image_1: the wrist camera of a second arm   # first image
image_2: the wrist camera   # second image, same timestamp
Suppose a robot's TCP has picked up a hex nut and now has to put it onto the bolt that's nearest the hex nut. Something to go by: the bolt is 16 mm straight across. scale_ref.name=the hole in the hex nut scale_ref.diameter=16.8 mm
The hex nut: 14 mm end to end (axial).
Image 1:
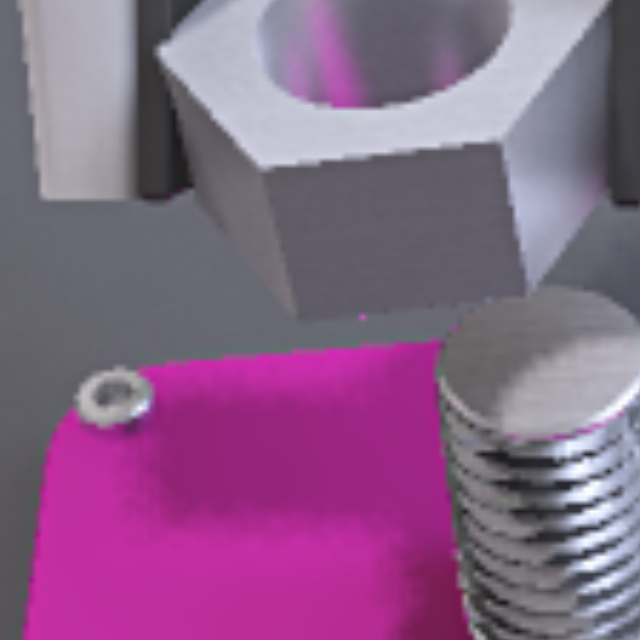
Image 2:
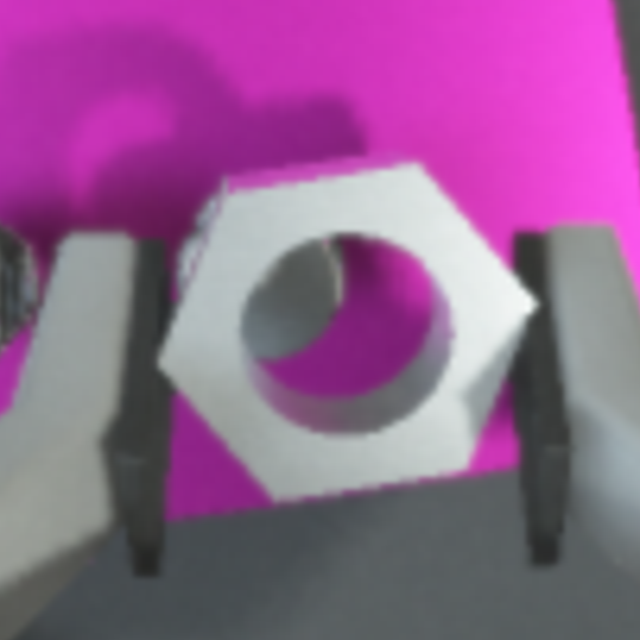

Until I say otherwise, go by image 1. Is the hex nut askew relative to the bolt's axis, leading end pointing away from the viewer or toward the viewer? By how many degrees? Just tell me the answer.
1° away
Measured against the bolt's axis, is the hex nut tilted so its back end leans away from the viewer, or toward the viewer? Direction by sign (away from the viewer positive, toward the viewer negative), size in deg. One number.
-1
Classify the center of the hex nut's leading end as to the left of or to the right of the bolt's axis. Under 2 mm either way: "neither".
left
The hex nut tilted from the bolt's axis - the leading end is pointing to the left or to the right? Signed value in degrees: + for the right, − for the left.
4
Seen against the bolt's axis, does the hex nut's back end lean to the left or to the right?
left
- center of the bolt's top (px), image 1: [543, 355]
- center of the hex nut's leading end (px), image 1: [417, 180]
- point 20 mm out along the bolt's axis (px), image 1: [523, 141]
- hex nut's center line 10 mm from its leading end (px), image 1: [392, 66]
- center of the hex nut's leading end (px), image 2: [335, 306]
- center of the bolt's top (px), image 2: [259, 286]
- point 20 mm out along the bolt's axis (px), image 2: [249, 329]
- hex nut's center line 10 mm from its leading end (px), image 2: [343, 327]
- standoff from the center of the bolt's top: 17.6 mm
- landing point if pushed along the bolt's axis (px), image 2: [335, 270]
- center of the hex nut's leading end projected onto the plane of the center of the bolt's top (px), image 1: [440, 367]
